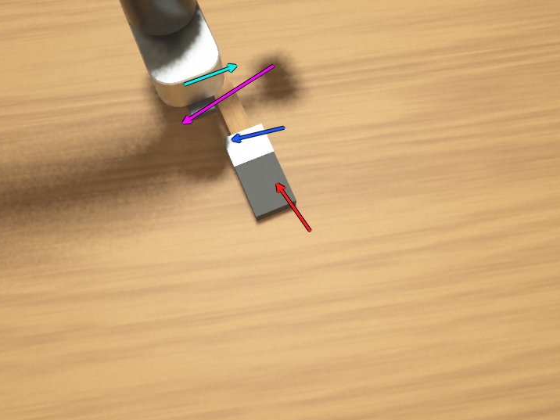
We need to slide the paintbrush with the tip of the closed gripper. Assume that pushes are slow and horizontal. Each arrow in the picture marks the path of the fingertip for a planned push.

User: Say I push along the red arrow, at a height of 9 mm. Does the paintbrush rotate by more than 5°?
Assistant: No.
